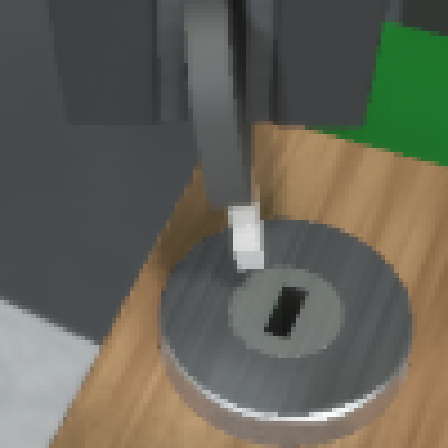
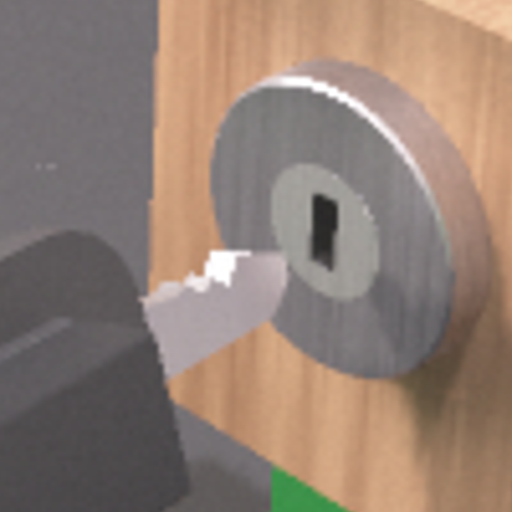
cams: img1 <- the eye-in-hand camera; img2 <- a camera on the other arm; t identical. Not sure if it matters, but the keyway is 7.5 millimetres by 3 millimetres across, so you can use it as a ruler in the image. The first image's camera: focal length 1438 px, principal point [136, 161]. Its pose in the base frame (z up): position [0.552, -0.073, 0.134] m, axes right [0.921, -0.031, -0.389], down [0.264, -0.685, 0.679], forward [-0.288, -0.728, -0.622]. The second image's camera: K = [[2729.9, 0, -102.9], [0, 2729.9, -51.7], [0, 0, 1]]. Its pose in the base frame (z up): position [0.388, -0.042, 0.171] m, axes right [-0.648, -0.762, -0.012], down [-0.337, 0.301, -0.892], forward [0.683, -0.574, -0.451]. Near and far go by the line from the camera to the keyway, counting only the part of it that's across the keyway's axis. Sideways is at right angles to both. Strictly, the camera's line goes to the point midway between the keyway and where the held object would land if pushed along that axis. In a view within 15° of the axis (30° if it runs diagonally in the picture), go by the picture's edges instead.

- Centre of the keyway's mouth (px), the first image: [286, 311]
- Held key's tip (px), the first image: [251, 261]
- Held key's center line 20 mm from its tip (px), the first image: [233, 139]
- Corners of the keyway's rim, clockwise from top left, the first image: [284, 283], [308, 291], [287, 339], [263, 332]
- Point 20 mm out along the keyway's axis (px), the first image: [294, 196]
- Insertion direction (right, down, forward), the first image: [0.03, 0.68, 0.73]
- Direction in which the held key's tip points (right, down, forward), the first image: [0.15, 0.66, 0.74]
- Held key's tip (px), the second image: [274, 265]
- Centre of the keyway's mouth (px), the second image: [324, 231]
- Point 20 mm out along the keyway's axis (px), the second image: [169, 314]
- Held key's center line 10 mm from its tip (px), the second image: [203, 305]
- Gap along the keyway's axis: 11 mm
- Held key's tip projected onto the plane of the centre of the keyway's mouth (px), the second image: [355, 221]
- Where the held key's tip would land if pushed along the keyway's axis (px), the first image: [248, 320]

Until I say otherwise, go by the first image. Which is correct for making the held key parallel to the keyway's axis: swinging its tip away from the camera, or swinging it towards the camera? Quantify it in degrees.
2.1° towards

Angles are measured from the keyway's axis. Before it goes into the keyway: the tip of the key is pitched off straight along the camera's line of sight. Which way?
Away from the lens

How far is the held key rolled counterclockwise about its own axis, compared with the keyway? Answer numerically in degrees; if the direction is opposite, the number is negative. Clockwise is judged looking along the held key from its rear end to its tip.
20.3

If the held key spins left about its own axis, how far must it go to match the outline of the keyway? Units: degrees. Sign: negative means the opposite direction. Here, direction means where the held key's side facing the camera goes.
20.3

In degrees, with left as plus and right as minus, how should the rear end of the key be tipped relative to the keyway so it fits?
-6.5°

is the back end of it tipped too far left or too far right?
left
